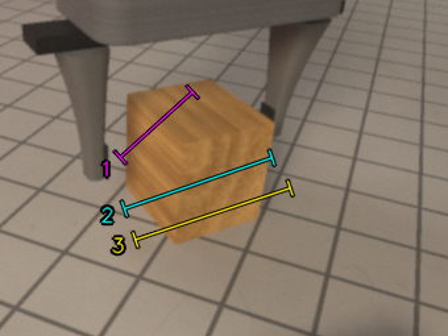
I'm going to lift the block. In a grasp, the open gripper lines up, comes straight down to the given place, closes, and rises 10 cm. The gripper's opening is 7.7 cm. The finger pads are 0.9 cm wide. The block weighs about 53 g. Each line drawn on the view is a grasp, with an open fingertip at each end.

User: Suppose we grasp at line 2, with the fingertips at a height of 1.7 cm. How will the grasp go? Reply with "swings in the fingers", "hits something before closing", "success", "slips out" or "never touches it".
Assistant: success
